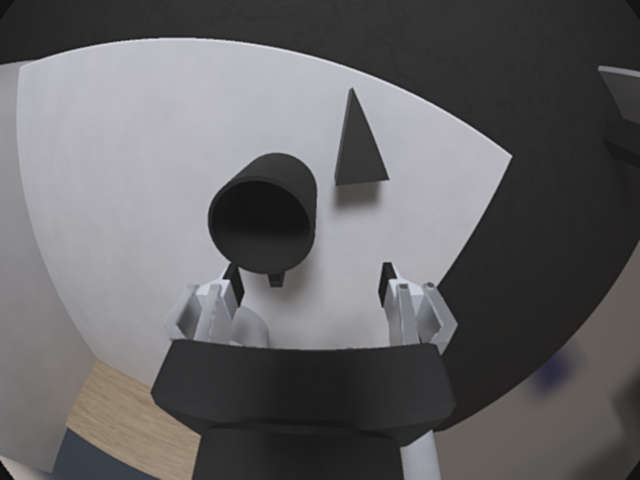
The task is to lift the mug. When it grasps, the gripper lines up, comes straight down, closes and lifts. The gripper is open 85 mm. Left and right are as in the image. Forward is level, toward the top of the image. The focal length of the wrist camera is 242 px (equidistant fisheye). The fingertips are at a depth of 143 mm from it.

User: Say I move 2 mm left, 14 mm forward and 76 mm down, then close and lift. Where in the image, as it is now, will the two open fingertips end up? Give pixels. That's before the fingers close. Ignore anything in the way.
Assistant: [261, 207] and [361, 205]

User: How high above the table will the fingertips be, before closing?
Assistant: 52 mm

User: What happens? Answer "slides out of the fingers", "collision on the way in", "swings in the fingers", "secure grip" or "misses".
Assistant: secure grip
